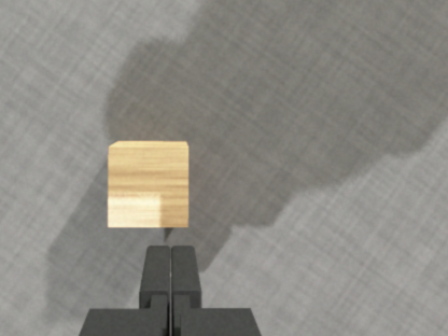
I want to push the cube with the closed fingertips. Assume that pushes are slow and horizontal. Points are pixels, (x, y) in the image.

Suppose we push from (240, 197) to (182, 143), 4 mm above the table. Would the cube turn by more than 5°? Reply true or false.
true
